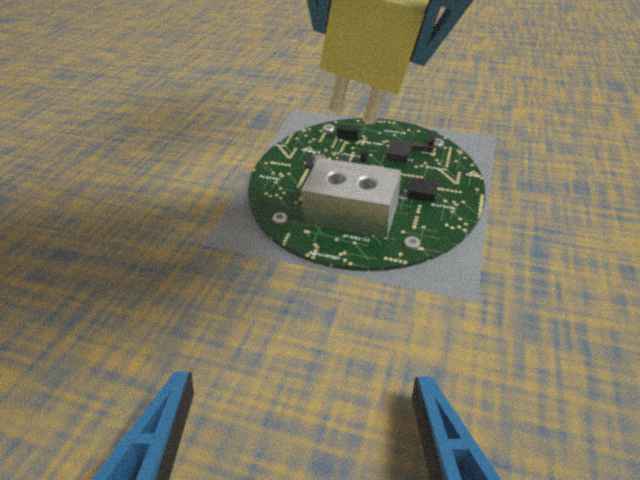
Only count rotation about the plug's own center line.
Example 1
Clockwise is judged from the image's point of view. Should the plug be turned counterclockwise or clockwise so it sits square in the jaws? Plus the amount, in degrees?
0°
